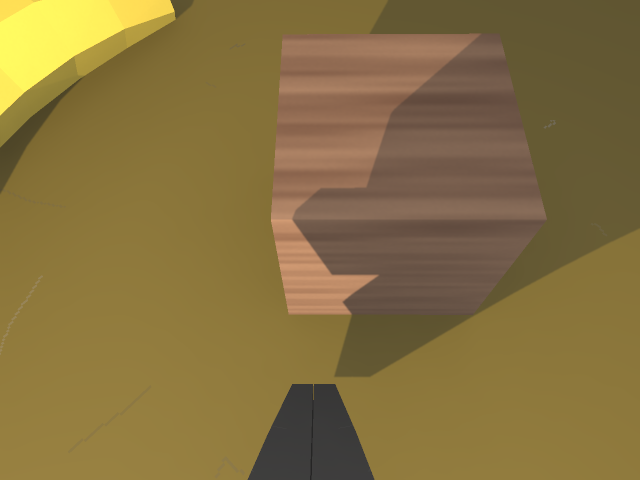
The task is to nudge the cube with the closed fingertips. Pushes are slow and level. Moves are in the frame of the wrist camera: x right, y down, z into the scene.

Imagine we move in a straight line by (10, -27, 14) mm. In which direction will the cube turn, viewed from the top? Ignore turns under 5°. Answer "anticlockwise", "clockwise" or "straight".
straight
